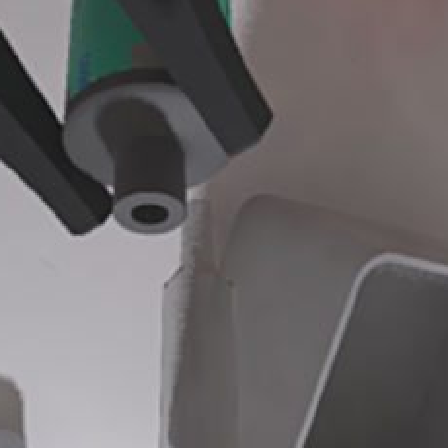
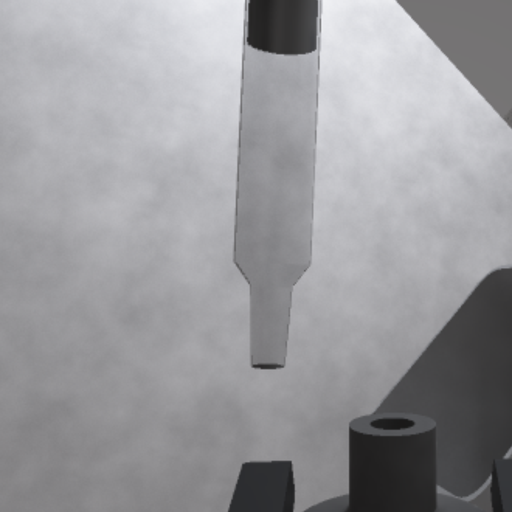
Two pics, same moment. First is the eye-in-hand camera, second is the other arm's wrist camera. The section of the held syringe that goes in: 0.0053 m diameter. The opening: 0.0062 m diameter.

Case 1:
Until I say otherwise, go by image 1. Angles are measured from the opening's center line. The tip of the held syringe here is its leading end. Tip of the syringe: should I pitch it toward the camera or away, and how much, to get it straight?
Away, 3°
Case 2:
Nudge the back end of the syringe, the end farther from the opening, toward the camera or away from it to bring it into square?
Toward the camera
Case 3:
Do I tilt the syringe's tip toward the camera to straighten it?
No.
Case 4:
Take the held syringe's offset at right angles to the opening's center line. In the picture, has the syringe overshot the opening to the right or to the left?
It has overshot to the right.
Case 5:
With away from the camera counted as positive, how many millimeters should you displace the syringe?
15 mm
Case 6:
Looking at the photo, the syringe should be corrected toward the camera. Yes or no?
No
